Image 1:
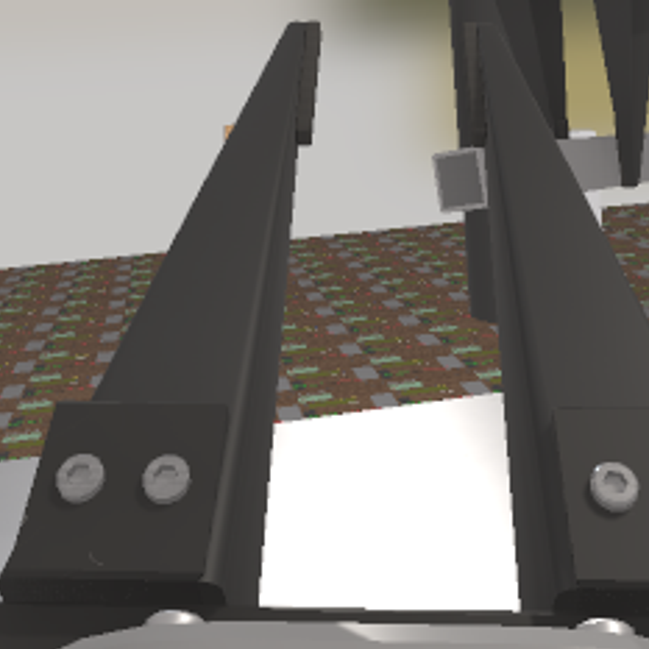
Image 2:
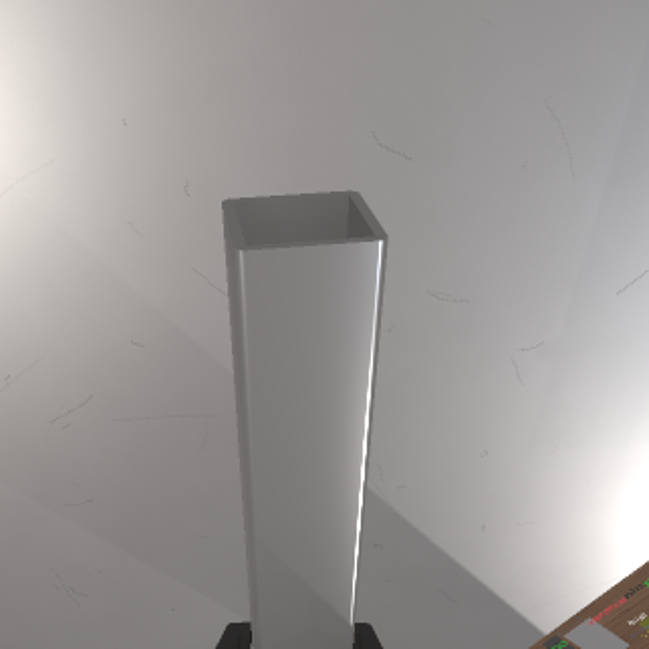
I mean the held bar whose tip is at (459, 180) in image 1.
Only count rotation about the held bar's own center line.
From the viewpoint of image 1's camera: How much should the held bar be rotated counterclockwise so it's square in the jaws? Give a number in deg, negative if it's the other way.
-9
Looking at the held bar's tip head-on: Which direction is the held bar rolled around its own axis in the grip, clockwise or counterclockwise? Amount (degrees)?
9 degrees counterclockwise
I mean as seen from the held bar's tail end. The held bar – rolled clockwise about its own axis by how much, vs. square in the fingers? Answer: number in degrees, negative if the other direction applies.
9
